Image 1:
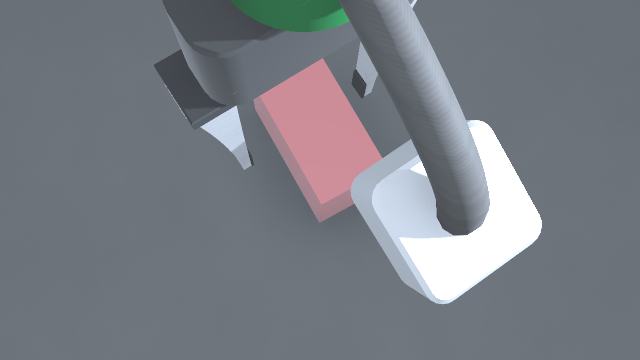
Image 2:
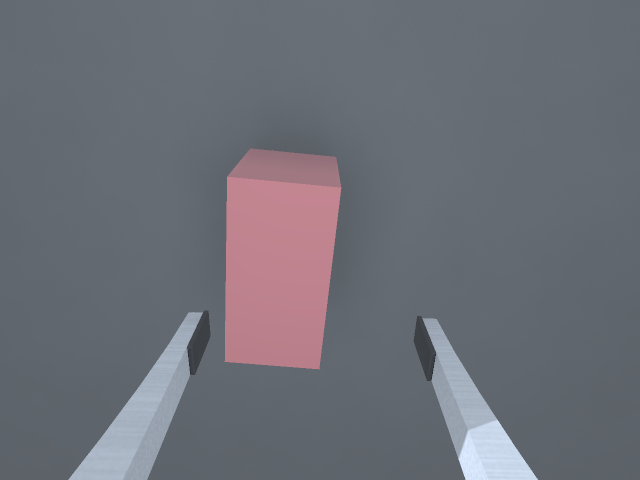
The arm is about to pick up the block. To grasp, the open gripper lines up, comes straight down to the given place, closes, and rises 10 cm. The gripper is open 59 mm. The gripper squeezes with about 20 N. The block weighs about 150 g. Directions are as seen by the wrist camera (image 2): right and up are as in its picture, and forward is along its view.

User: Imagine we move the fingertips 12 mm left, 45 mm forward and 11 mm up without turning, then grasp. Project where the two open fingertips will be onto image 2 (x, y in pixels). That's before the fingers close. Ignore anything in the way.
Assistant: (208, 271) and (358, 275)

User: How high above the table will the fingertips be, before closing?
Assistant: 46 mm

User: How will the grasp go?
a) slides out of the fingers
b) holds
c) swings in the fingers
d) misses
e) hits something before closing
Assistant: b

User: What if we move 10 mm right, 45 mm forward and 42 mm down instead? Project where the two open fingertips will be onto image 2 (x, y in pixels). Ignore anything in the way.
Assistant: (265, 406) and (414, 410)

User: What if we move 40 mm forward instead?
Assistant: (237, 302) and (391, 306)

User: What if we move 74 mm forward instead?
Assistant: (251, 291) and (378, 294)

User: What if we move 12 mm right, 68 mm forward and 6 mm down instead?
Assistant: (275, 306) and (406, 310)
